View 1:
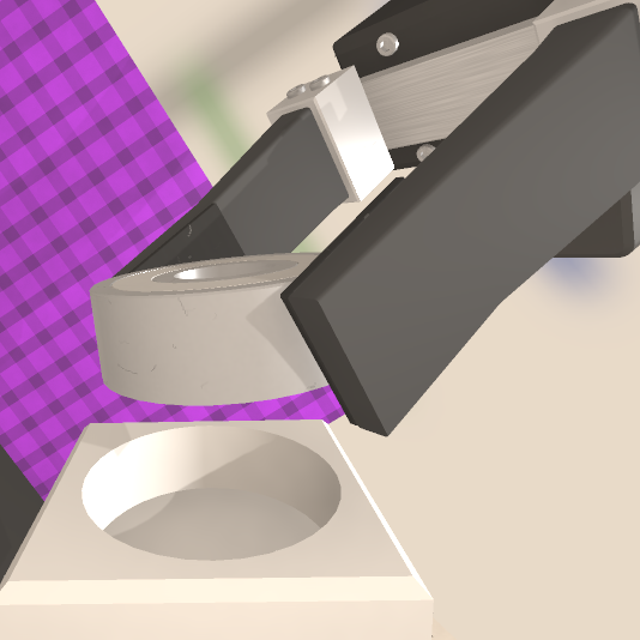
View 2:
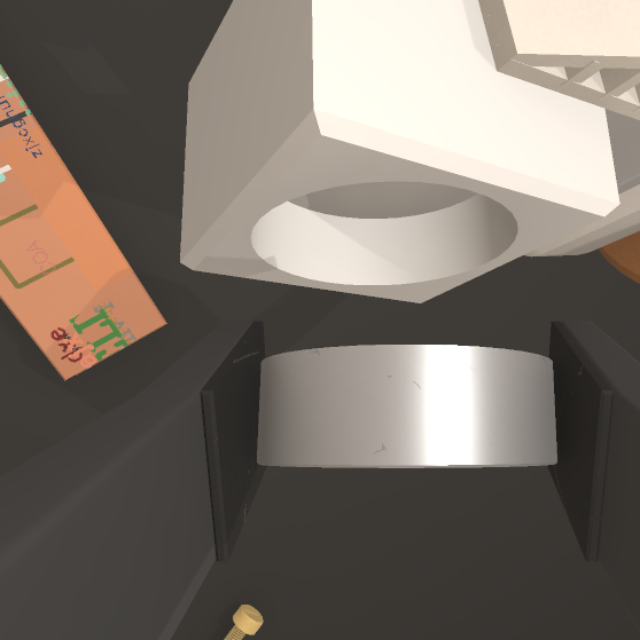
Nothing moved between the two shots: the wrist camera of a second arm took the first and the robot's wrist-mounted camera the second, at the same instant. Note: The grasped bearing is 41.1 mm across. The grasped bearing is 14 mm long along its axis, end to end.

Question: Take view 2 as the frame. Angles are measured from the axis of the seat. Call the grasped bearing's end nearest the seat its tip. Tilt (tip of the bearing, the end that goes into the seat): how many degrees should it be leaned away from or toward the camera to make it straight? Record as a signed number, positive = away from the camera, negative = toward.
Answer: 4.4°
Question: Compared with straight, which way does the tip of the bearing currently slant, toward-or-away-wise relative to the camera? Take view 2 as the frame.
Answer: Toward the camera
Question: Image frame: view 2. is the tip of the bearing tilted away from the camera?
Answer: no
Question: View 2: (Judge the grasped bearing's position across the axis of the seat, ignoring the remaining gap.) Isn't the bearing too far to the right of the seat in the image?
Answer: Yes
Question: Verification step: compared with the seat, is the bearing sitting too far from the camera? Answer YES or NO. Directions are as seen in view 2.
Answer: NO
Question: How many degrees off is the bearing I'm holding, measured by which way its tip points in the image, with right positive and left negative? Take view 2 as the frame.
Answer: 2.9°
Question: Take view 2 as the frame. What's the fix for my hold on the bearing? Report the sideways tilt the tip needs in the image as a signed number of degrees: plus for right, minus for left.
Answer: -2.9°
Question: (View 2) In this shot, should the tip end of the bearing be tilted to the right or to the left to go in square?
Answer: It should be tilted to the left.
